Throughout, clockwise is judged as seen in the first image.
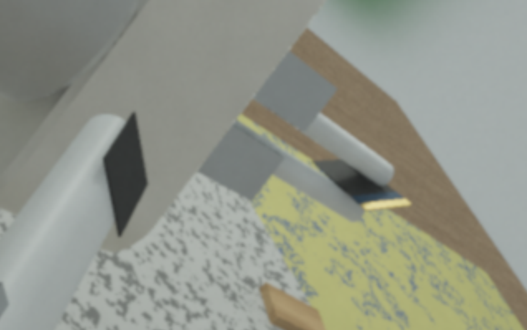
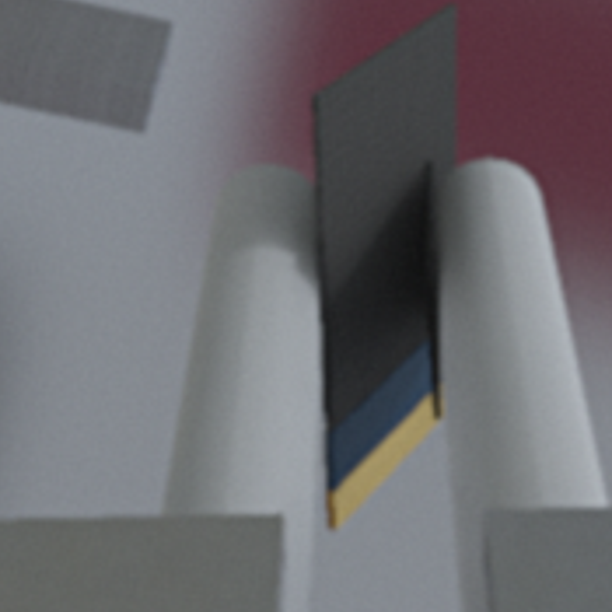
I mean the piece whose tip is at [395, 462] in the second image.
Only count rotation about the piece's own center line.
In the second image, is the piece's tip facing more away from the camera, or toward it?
away
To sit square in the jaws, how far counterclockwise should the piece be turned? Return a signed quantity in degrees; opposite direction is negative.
-30
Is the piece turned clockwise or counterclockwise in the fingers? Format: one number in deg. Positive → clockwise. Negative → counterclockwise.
-30
